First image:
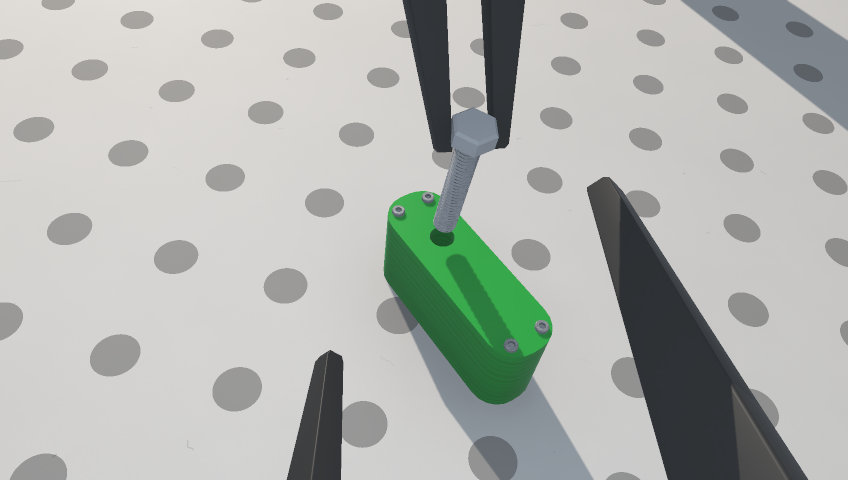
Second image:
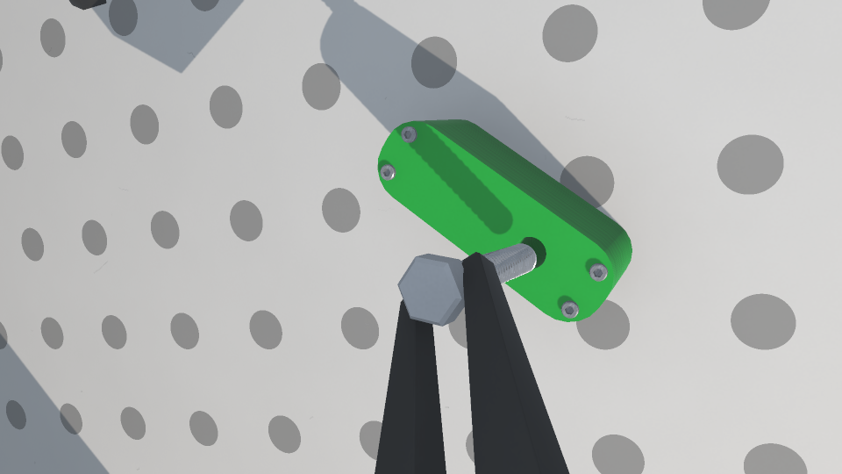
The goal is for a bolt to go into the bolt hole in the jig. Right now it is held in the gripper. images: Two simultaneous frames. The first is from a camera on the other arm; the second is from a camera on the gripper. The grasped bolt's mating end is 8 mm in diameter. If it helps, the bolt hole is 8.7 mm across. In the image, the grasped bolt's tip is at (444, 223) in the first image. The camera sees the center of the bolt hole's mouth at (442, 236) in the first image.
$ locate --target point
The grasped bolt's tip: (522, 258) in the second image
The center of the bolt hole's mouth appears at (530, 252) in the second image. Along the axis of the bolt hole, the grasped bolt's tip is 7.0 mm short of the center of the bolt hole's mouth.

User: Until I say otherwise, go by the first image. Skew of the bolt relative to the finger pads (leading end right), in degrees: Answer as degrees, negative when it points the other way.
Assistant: -1
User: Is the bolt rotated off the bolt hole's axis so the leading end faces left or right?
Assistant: left
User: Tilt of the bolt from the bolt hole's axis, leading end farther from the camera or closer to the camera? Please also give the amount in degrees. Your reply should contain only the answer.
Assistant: farther, 5°
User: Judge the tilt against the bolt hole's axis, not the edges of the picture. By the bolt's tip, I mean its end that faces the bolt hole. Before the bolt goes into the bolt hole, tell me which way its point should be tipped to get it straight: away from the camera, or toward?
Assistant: Toward
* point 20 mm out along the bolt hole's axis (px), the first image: (449, 198)
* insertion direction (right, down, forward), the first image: [-0.09, 0.62, 0.78]
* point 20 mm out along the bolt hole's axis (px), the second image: (506, 269)
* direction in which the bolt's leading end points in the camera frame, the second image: [0.51, -0.10, 0.86]
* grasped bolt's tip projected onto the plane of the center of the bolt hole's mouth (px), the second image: (530, 253)
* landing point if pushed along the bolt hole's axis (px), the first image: (442, 236)
